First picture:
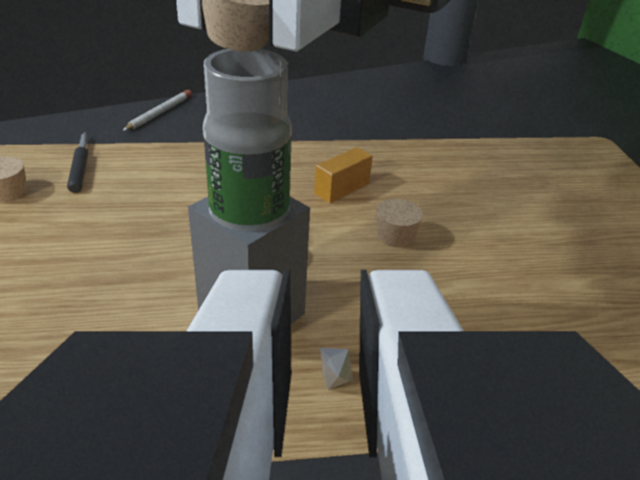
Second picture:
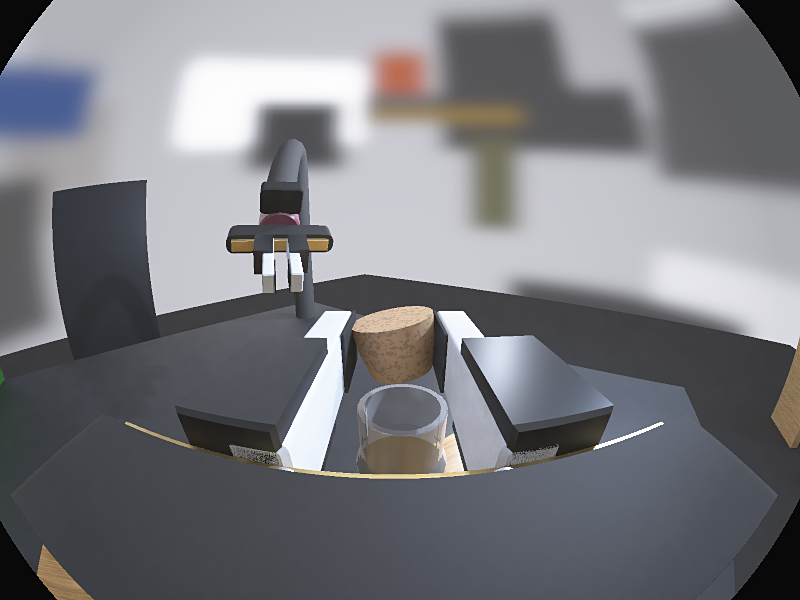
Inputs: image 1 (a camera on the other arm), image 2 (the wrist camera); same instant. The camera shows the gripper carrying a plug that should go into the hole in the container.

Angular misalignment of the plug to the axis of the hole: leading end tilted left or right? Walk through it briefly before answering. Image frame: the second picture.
Leading end at [401, 368]
20 mm back along its center line: [393, 326]
If it were straight, that would be at [402, 326]
The difference has a component of 8.9 px left
At about 2.35 px/mm, that's 8.9 / 2.35 = 3.8 mm
Its top leans asin(3.8 / 20) = 11° that way, so its leading end points right
Final answer: Right

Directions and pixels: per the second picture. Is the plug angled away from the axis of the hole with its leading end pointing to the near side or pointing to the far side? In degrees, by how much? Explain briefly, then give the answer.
Leading end at [401, 368]
20 mm back along its center line: [393, 326]
If it were straight, that would be at [402, 326]
The difference has a component of 0.6 px to the far side
At about 0.78 px/mm, that's 0.6 / 0.78 = 0.8 mm
Its top leans asin(0.8 / 20) = 2° that way, so its leading end points to the near side
Final answer: Near side, 2°

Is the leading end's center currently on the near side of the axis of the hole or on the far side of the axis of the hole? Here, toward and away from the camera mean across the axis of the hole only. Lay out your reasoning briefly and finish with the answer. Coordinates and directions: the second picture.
The second picture: leading end at [401, 368], hole at [402, 406]
The first picture: leading end at [237, 35], hole at [246, 62]
Let g be the gap along the axis, d the offset away from the second picture's camera, and s the offset to the right in the second picture
s ≈ -0.5 mm
In the second picture it looks 17.1 mm out along the axis: 0.81 g + 0.58 d = 17.1
In the first picture it looks 11.9 mm out along the axis: 0.93 g - 0.31 d + 0.21 s = 11.9
Solving: g = 15.5 mm, d = 7.8 mm
Final answer: Far side

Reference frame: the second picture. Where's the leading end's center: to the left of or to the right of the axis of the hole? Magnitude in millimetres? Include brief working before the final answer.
Leading end at [401, 368], hole at [402, 406]
Gap along the axis ≈ 15.6 mm
Pushed straight in, it lands at [401, 397]
Its miss has a component of 1.2 px left
Scale that way ≈ 2.17 px/mm
Offset = 1.2 / 2.17 = 0.6 mm
Final answer: Left, 0.6 mm
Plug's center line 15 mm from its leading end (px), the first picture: [241, 5]
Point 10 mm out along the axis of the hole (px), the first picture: [245, 42]
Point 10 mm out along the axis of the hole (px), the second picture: [402, 387]
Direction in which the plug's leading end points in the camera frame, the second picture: [0.19, 0.97, 0.18]
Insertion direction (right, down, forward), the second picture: [0.00, 0.97, 0.23]
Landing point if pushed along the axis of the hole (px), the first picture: [238, 67]

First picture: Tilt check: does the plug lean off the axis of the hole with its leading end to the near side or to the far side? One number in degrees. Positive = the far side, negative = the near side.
8

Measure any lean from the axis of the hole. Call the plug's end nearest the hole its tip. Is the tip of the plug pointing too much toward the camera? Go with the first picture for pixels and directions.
No
